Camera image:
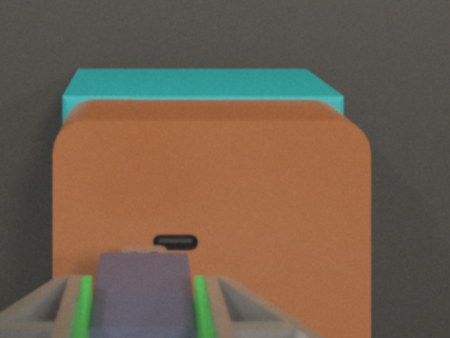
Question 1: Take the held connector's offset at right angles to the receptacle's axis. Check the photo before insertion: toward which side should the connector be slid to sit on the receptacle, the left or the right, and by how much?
The right, 6 mm
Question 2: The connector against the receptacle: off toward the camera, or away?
toward the camera
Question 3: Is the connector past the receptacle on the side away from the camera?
No
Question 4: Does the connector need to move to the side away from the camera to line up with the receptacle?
Yes
